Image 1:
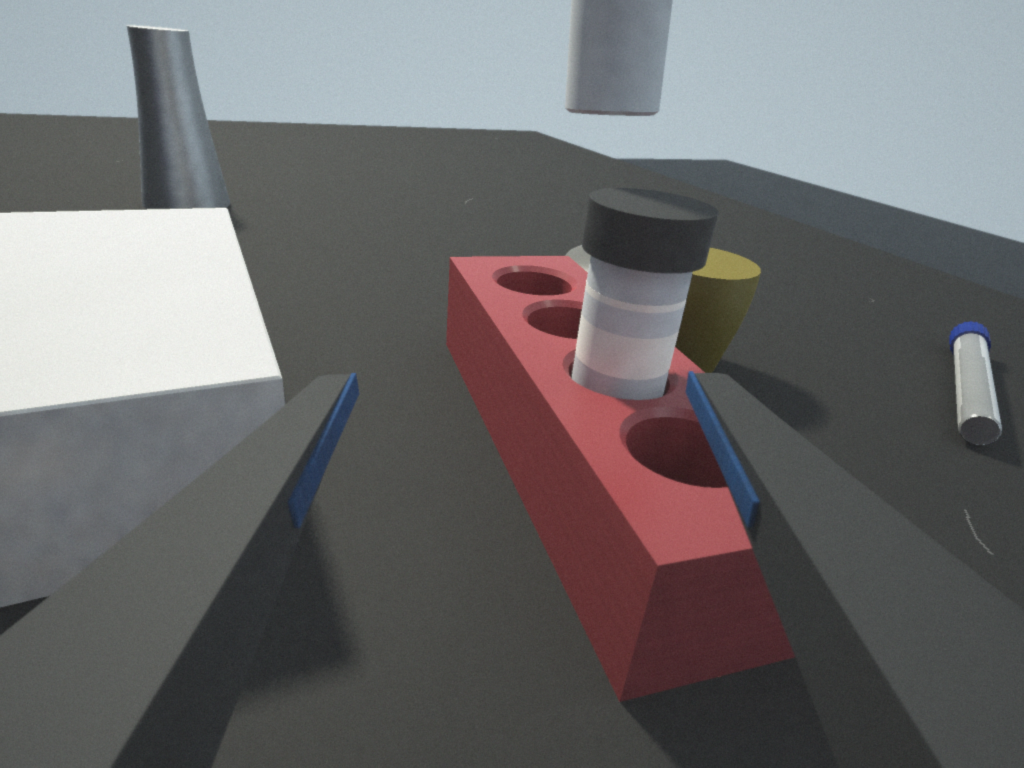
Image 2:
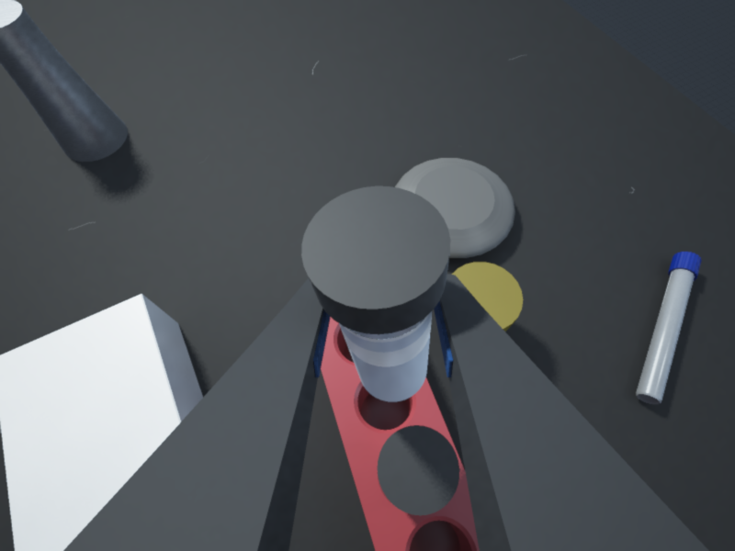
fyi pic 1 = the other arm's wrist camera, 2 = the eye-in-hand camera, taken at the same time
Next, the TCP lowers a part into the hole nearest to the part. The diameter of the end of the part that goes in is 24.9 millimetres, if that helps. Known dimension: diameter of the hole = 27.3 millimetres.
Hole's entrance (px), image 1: x=571, y=318
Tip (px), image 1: x=611, y=113
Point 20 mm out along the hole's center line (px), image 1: x=580, y=256
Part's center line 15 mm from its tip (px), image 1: x=617, y=49
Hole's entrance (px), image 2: x=385, y=400
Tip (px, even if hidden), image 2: x=392, y=368
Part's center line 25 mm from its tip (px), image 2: x=389, y=343
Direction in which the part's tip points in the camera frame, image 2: [0.08, 0.50, 0.86]
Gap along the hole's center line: 59.5 mm
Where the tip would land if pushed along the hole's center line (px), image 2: x=390, y=400
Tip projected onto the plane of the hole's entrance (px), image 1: x=579, y=318
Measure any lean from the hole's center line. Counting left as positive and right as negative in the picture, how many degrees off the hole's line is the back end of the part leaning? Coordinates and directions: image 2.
4°
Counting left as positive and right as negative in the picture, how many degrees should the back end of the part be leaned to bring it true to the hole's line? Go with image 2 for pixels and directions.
-4°
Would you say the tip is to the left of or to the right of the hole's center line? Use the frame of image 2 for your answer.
Right
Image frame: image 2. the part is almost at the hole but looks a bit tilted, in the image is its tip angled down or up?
its tip is angled down.
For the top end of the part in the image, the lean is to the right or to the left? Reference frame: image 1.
left
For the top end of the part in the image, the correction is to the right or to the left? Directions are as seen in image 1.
right
